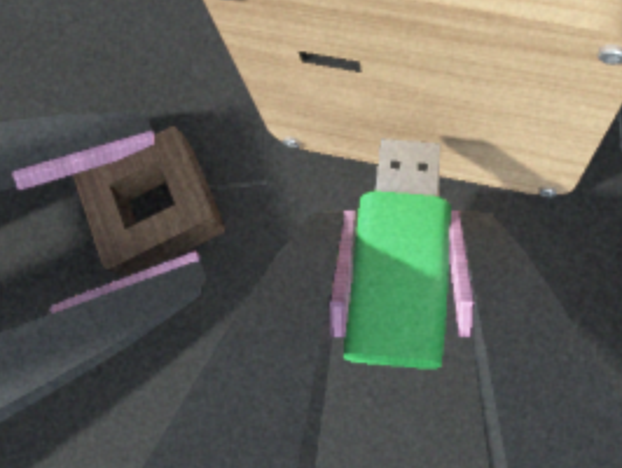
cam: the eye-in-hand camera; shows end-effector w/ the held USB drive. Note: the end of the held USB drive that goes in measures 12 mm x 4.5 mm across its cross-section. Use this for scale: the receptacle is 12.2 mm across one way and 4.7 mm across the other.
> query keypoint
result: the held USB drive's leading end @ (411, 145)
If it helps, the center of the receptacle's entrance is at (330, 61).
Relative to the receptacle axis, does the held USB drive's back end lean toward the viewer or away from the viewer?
Toward
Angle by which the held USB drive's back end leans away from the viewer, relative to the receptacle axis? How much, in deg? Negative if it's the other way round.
-8
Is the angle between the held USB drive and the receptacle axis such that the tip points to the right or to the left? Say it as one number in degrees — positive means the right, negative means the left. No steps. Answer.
-6
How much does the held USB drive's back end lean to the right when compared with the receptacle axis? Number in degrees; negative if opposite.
6
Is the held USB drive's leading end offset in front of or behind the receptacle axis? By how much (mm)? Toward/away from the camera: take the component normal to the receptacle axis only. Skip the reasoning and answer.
Behind, 11 mm
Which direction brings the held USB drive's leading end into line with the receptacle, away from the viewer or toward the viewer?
Toward
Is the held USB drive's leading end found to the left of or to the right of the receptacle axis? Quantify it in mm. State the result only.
Right, 19 mm
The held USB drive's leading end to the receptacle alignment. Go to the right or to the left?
Left
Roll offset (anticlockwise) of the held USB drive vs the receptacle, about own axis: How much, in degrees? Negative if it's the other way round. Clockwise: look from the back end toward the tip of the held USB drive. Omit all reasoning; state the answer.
-2
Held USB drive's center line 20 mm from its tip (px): (402, 240)
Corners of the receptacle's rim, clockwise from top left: (297, 50), (360, 61), (362, 73), (301, 62)
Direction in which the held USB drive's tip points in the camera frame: [0.08, -0.83, 0.55]
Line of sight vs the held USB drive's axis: 62°
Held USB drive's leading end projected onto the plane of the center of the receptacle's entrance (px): (419, 109)
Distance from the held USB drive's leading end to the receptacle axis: 22 mm
